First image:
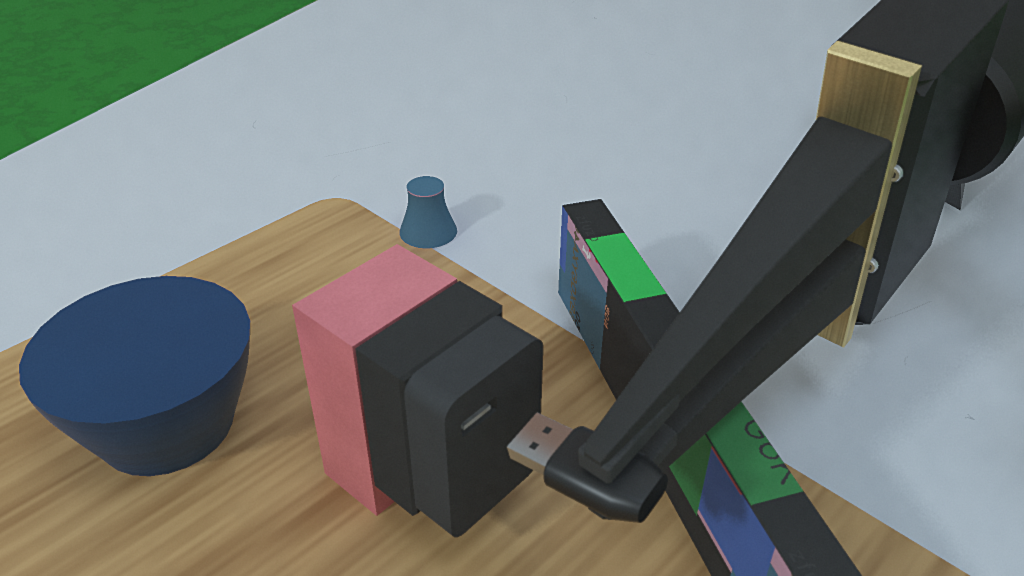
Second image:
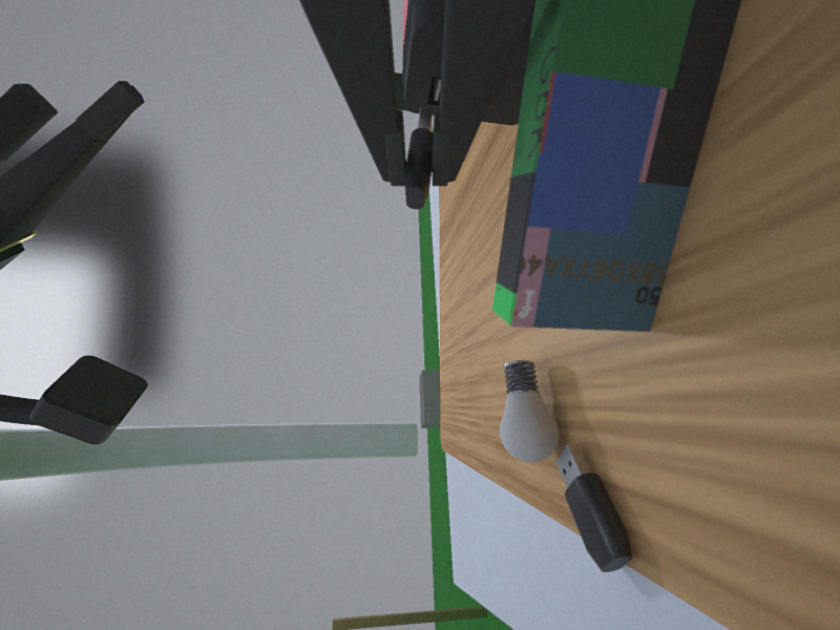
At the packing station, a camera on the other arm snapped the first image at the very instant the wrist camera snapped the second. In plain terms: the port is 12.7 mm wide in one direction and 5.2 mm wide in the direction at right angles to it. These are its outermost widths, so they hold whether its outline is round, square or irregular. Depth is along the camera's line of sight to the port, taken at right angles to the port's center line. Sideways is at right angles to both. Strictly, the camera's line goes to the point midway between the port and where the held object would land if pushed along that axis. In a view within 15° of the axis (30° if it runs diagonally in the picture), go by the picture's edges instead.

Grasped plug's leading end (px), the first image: [523, 434]
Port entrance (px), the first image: [479, 416]
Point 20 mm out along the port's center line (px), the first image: [540, 458]
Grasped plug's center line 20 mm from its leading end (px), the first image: [592, 468]
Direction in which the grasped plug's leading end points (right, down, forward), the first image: [-0.78, -0.29, 0.56]
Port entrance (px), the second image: [436, 91]
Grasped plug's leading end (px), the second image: [426, 120]
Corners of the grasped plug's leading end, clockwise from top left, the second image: [420, 106], [432, 107], [431, 133], [420, 132]
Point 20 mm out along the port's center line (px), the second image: [436, 134]
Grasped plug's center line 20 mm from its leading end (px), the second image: [420, 162]
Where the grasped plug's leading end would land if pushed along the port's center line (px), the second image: [426, 90]
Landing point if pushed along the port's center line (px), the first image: [479, 405]
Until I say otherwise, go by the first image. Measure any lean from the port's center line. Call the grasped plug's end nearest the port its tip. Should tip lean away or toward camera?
toward
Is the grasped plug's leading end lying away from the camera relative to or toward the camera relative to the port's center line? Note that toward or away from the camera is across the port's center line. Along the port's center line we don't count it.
Toward
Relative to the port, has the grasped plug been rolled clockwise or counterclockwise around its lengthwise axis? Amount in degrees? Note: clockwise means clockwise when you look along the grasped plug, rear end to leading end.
Counterclockwise, 9 degrees
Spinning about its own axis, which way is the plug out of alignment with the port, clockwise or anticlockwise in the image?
It's out anticlockwise.
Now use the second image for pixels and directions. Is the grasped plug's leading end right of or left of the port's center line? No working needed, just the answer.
Left
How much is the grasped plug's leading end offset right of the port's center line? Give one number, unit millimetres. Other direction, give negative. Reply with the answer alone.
-3.8
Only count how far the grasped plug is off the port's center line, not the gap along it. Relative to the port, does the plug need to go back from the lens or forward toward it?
Back from the lens, 0.8 mm.
